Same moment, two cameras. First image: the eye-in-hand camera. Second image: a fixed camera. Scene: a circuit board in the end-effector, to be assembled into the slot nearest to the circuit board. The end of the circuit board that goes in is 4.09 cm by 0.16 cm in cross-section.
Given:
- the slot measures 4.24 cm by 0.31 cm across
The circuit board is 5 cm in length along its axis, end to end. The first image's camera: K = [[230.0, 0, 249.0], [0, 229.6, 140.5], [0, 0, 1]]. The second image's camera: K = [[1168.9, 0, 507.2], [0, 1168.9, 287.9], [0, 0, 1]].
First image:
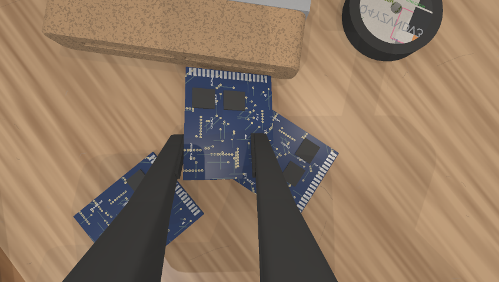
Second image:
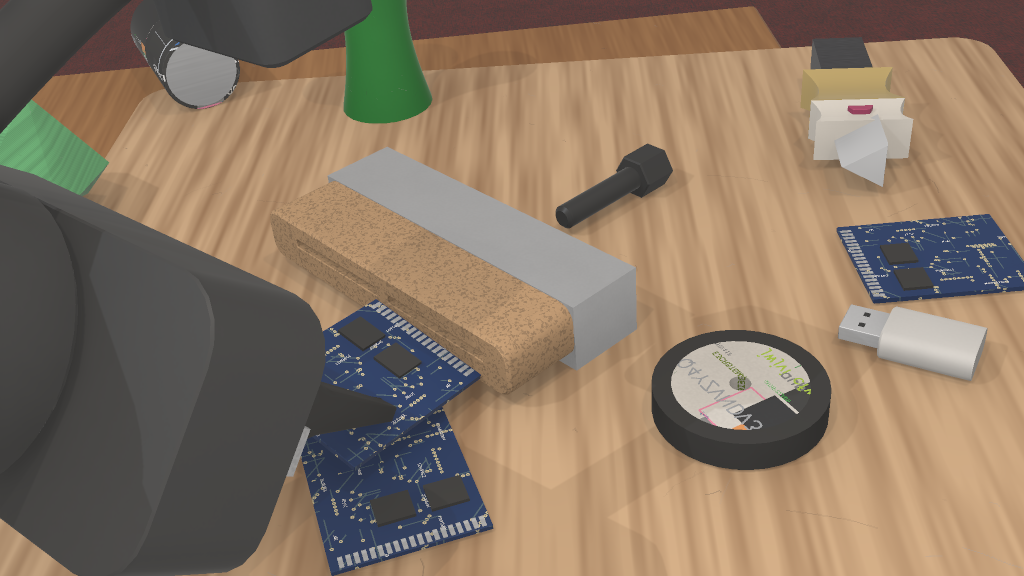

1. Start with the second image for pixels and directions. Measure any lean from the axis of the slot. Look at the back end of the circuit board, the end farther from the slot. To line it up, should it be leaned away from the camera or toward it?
Away
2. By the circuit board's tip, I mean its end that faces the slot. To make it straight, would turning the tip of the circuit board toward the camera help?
Yes
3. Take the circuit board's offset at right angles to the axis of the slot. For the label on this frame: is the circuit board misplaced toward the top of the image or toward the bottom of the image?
Bottom
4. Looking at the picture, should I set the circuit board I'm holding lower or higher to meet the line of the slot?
higher
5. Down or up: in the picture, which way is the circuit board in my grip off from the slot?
down
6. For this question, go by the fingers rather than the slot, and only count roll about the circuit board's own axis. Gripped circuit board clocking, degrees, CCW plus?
-14°
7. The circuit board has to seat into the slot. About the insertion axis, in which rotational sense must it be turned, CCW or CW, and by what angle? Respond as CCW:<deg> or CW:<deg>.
CCW:15
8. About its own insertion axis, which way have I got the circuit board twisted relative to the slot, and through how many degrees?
Clockwise, through 15 degrees.
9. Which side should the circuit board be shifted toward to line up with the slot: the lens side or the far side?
the lens side
